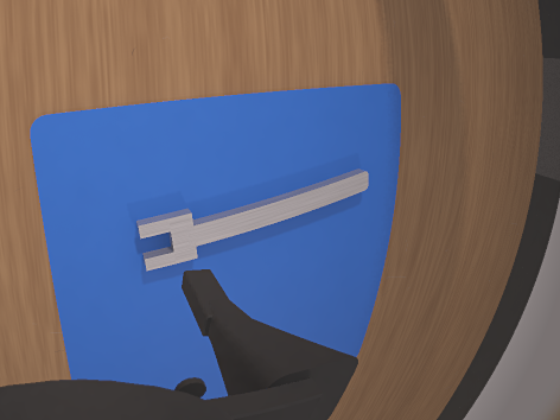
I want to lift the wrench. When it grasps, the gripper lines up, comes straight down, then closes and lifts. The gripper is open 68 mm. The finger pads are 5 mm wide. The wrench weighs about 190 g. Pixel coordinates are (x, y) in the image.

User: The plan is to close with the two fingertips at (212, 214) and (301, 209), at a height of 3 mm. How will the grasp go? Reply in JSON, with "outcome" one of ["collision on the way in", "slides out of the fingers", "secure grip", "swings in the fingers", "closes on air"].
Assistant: {"outcome": "collision on the way in"}
